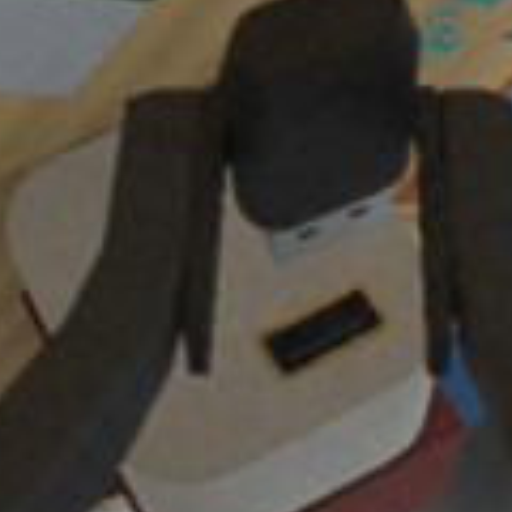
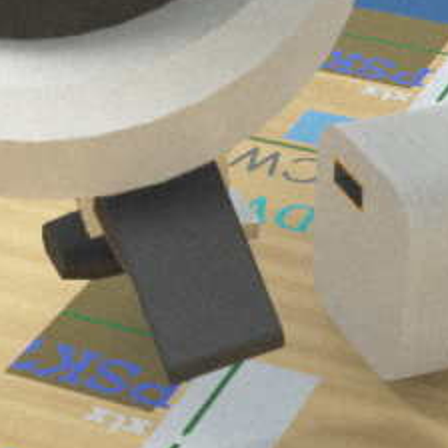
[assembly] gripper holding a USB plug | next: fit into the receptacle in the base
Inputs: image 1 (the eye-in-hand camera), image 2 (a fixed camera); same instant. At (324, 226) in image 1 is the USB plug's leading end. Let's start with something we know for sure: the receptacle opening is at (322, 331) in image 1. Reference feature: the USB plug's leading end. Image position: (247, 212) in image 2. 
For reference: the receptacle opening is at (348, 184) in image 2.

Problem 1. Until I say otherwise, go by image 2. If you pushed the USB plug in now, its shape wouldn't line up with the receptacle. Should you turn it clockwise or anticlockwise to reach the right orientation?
Turn it anticlockwise.
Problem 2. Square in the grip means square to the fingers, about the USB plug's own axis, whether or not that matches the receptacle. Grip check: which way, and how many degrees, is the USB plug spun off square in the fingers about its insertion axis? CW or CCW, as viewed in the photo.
CCW 25°
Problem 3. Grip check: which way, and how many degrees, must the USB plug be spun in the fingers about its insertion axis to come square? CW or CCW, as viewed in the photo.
CW 25°
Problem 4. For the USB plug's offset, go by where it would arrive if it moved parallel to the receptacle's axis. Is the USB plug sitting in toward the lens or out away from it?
out
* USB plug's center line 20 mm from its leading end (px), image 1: (321, 136)
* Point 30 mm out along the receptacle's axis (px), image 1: (324, 223)
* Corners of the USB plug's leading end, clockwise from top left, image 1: (258, 231), (369, 184), (389, 221), (277, 269)
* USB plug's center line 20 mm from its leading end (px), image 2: (150, 232)
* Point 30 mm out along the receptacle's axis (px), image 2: (204, 210)
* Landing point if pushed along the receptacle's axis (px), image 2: (342, 194)
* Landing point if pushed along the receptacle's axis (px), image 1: (323, 297)
